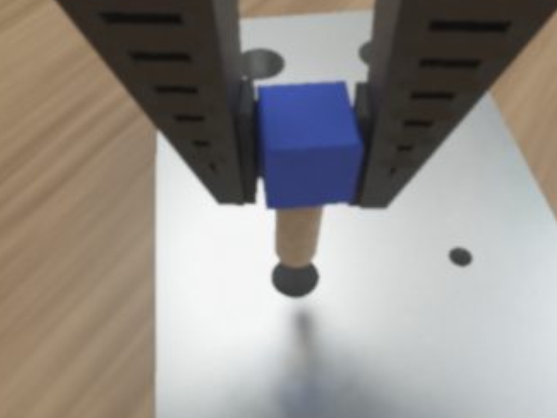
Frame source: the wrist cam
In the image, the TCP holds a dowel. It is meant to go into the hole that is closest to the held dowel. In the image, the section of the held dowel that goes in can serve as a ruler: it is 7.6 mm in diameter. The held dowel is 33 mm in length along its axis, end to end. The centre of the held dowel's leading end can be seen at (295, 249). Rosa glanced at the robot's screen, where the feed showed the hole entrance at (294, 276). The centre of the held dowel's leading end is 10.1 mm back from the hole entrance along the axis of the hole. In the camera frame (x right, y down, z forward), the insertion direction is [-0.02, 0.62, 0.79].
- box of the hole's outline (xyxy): [269, 255, 320, 298]
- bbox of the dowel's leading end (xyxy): [276, 233, 314, 265]
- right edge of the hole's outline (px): (320, 276)
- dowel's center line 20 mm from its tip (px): (302, 178)
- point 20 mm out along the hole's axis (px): (295, 208)
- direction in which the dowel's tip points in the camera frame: [-0.07, 0.55, 0.83]
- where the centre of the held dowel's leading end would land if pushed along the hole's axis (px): (295, 281)
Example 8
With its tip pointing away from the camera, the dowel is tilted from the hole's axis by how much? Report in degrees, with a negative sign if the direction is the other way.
5
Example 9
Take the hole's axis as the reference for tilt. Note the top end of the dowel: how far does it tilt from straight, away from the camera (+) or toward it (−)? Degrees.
-5°
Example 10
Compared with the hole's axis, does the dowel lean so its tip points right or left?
left
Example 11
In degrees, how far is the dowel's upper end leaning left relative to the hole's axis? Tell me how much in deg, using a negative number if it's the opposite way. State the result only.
-3
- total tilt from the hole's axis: 6°
